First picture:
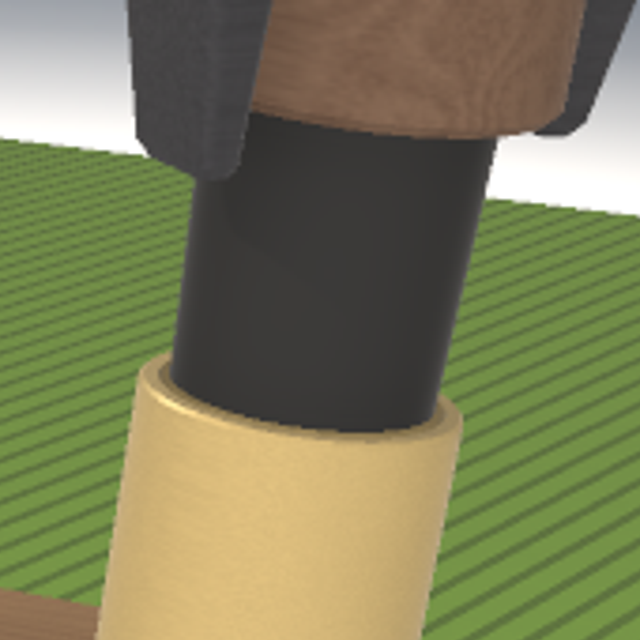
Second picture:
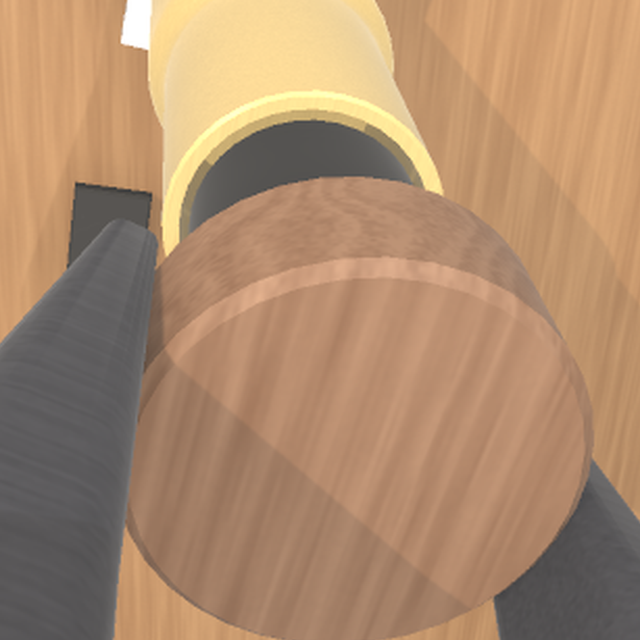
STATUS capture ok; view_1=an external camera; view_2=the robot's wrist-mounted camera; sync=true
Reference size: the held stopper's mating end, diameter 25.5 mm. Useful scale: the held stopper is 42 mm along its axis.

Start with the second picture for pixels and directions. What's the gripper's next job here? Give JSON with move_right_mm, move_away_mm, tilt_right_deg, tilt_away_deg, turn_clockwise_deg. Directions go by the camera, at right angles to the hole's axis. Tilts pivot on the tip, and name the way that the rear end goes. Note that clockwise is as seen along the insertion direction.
{"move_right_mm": 0.0, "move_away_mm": 0.0, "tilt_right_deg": 0, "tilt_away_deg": 0, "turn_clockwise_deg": 0}
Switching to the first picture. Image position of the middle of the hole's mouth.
x=301, y=392
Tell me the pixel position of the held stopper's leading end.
x=301, y=390
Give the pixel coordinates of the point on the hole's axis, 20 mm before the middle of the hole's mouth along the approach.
x=341, y=172
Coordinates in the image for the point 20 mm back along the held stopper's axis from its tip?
x=341, y=170
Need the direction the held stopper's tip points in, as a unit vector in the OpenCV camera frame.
[-0.10, 0.89, 0.45]
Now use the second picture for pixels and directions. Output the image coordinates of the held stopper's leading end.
x=305, y=231
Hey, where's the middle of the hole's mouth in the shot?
x=305, y=230
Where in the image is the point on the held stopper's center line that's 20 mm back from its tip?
x=325, y=327
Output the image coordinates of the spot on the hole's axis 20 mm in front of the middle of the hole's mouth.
x=325, y=327
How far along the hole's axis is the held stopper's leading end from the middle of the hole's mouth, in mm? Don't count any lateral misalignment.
0.2 mm
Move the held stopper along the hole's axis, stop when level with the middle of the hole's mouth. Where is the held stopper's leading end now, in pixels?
x=304, y=230
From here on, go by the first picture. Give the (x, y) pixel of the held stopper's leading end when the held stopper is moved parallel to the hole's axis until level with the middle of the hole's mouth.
x=301, y=392
